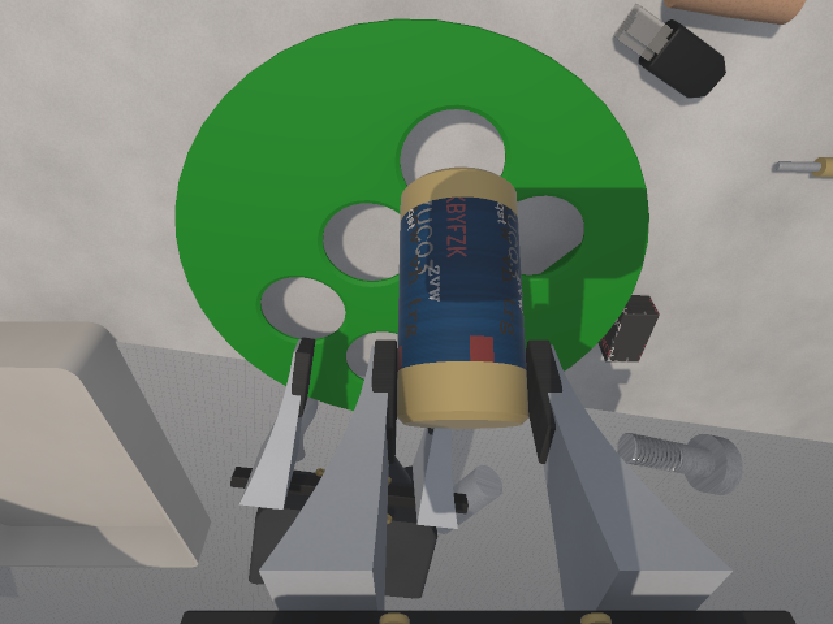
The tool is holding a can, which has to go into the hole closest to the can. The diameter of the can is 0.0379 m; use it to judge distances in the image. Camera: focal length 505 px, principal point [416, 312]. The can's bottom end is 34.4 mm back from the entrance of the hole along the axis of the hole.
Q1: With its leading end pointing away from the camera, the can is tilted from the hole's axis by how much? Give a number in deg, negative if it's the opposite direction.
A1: -32
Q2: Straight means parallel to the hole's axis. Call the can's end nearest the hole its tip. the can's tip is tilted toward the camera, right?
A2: yes
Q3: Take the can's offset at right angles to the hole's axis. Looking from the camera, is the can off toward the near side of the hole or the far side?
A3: Near side
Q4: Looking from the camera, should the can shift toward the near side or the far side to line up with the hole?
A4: Far side
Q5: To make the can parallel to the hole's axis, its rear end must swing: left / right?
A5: right
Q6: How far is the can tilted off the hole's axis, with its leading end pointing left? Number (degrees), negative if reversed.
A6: -6
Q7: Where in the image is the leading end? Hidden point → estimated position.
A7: [458, 196]
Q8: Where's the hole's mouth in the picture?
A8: [452, 164]
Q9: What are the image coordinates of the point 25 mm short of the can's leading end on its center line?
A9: [459, 266]
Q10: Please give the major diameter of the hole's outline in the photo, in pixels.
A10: 106 px
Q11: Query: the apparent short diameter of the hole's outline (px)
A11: 99 px
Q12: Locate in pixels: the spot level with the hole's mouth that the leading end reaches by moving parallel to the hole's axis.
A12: [452, 152]
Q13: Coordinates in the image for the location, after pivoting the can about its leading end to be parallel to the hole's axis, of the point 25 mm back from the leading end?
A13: [463, 237]
